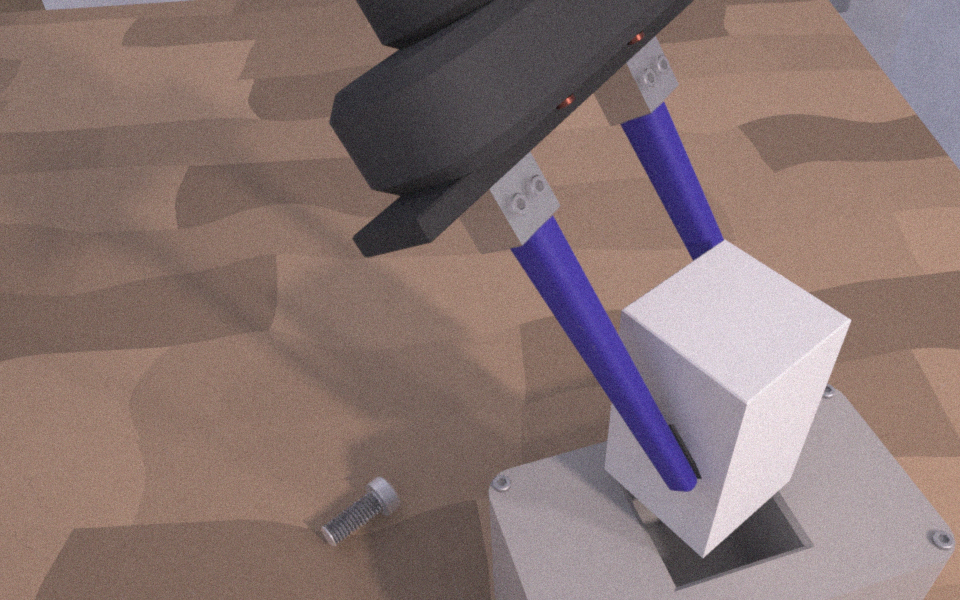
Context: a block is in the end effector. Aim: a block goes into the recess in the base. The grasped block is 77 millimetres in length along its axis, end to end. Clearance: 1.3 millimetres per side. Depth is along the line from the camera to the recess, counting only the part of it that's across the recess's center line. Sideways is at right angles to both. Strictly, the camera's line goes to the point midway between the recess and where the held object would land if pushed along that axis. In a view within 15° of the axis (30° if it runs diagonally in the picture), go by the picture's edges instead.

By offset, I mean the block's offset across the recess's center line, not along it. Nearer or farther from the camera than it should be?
farther
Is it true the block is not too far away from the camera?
No
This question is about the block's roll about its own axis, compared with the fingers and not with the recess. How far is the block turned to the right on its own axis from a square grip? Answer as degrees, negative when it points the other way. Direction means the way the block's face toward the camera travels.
-16
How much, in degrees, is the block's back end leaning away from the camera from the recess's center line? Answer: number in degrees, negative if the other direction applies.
-2
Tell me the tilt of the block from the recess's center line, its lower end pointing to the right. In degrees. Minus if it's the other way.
-1
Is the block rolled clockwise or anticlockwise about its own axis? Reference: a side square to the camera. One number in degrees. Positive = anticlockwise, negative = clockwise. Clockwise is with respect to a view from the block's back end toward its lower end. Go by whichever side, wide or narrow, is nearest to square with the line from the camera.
-30
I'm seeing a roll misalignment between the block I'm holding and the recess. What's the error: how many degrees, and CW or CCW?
22° CCW
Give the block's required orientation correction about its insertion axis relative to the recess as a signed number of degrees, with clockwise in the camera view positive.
22°
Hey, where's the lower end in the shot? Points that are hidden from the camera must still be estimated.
[696, 475]
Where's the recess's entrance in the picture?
[708, 504]
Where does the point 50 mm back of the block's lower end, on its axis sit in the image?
[719, 378]
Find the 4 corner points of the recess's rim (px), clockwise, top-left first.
[618, 469], [735, 435], [805, 542], [676, 584]
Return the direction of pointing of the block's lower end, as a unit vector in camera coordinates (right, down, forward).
[0.04, 0.69, 0.72]
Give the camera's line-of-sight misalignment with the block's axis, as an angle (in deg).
34°
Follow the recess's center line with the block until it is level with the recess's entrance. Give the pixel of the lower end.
[692, 489]
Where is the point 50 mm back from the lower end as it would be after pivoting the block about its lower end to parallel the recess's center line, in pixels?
[718, 373]
